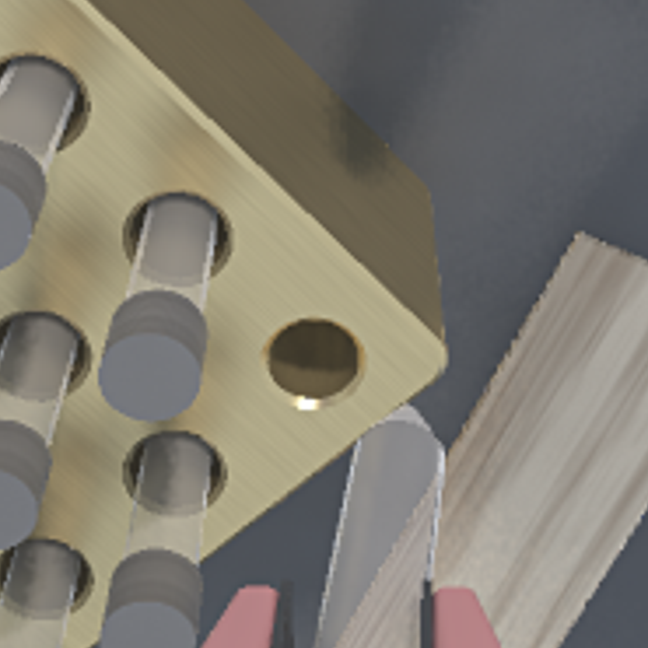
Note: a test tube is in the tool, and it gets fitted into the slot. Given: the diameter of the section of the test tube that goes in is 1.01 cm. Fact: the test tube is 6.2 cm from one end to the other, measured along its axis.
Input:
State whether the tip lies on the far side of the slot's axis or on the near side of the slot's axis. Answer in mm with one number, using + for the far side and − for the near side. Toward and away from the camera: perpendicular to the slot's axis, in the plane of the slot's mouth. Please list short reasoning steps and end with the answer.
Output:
Tip at (406,414), slot at (313,363)
Gap along the axis ≈ 43.1 mm
Pushed straight in, it lands at (397,236)
Its miss has a component of 126.1 px to the near side
Scale that way ≈ 6.21 px/mm
Offset = 126.1 / 6.21 = 20.3 mm
Answer: -20.3
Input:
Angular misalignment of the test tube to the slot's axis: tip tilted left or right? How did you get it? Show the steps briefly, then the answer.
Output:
Tip at (406,414)
30 mm back along its center line: (379,582)
If it were straight, that would be at (416,590)
The difference has a component of 37.1 px left
At about 10.26 px/mm, that's 37.1 / 10.26 = 3.6 mm
Its tail end leans asin(3.6 / 30) = 7° that way, so its tip points right
Answer: right
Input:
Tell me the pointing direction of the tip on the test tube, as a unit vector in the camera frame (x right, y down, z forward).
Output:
[0.05, -0.33, 0.94]
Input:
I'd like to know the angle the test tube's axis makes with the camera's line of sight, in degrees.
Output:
33
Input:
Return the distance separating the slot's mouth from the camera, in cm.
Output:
24.1 cm
